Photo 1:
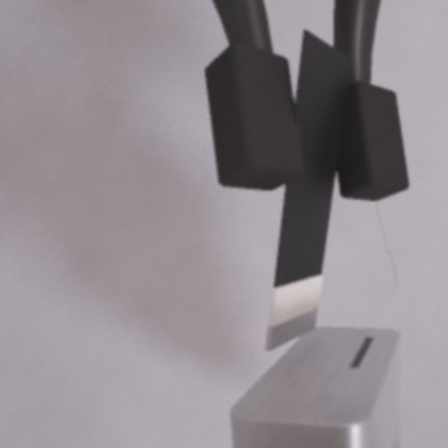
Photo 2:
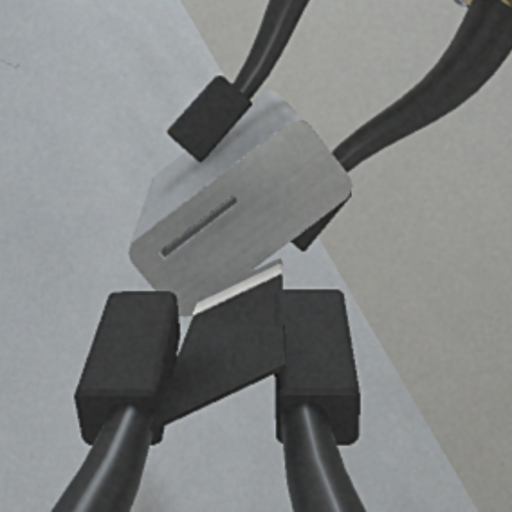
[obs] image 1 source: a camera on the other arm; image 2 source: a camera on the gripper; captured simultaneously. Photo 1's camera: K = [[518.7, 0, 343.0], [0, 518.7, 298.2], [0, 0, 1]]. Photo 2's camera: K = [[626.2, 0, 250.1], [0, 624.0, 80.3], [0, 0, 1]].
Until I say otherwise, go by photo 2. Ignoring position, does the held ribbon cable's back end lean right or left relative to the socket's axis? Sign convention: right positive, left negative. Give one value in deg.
-6

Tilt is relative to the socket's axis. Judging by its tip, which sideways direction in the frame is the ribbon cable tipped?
Right

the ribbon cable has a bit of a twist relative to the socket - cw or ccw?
cw

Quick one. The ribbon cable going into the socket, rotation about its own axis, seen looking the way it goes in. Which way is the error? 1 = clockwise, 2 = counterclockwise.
1

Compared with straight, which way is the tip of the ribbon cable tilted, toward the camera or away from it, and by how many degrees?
Away from the camera, 8°

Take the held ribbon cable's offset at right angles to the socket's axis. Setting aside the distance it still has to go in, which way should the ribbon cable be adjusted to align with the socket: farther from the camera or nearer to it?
Nearer

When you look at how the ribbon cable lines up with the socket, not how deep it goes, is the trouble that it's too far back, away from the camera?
Yes

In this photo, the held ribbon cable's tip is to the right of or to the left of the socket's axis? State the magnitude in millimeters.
right, 6.9 mm

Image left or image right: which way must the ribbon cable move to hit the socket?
Image left

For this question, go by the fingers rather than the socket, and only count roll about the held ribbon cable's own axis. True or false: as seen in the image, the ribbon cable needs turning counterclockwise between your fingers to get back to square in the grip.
False

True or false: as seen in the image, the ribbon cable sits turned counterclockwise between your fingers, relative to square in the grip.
True
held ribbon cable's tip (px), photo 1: (292, 338)
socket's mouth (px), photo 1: (362, 349)
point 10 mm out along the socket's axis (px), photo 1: (361, 290)
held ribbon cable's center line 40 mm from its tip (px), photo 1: (324, 85)
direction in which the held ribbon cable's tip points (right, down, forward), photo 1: [-0.15, 0.96, 0.24]
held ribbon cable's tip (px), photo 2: (241, 278)
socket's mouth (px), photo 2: (198, 227)
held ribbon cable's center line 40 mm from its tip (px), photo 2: (222, 375)
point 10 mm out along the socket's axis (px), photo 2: (198, 247)
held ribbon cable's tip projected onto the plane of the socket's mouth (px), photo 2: (240, 275)
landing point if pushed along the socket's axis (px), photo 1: (292, 347)
